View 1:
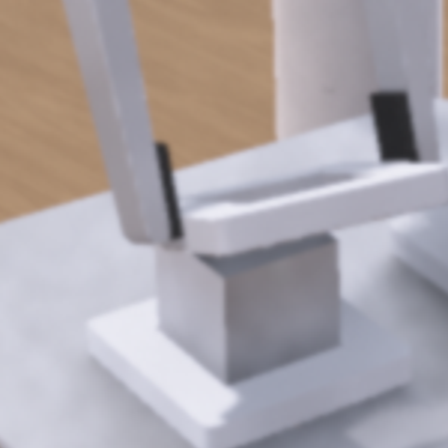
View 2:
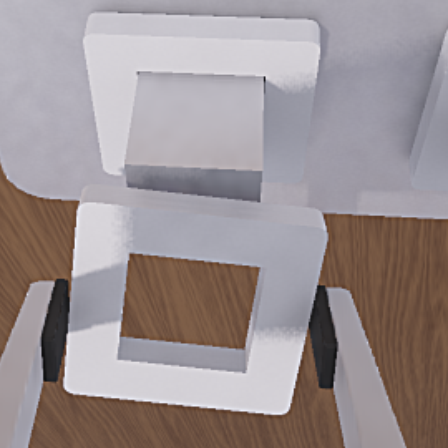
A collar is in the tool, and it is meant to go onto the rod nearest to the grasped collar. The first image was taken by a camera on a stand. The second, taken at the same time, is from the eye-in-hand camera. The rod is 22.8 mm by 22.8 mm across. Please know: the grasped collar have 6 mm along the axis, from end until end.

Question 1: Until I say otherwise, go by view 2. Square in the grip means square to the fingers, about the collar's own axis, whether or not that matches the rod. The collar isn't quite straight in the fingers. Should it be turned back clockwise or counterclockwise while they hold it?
It should be turned back counterclockwise, 6 degrees.
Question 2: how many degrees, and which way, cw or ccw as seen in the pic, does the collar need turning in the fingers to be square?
6° ccw
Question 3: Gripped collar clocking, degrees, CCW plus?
-6°
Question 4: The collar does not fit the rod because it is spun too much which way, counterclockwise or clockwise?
clockwise
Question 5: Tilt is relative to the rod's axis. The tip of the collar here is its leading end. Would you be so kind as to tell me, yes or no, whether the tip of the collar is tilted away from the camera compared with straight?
Yes
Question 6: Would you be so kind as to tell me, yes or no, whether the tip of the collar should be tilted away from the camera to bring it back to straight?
No
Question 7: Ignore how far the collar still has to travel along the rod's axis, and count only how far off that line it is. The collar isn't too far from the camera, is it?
Yes, it is.
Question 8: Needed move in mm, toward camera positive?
14.9 mm
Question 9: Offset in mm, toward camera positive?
-14.9 mm
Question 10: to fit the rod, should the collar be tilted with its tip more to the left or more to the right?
right
